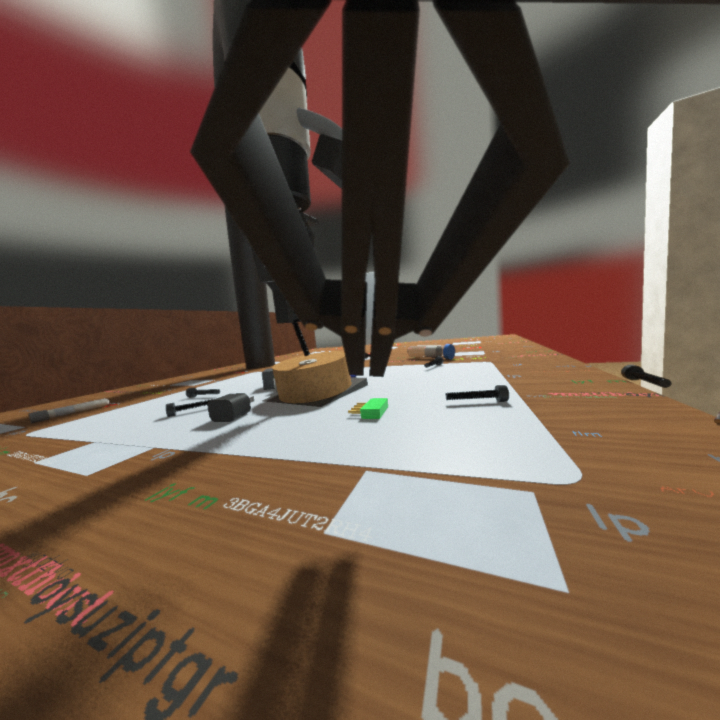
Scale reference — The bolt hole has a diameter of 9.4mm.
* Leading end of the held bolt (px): x=307, y=355
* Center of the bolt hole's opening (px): x=307, y=361
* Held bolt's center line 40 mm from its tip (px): x=295, y=323
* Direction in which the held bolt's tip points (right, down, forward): [0.31, 0.91, 0.27]
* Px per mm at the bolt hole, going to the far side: 0.1
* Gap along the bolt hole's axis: 7.4 mm
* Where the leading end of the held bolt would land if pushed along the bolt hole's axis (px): x=308, y=361
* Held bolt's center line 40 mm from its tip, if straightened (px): x=300, y=322

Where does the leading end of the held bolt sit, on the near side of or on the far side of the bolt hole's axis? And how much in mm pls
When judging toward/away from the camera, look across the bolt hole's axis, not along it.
Unclear from this view: probably between 18.0 mm to the near side and 10.0 mm to the far side. I'd look again from closer, or from another side.

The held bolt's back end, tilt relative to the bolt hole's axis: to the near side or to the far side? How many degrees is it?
Unclear from this view: somewhere between 10° to the near side and 26° to the far side. A closer look or another angle would help.

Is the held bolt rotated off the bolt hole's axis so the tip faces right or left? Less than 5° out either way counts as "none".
Right

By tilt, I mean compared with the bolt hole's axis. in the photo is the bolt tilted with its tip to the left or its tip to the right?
right
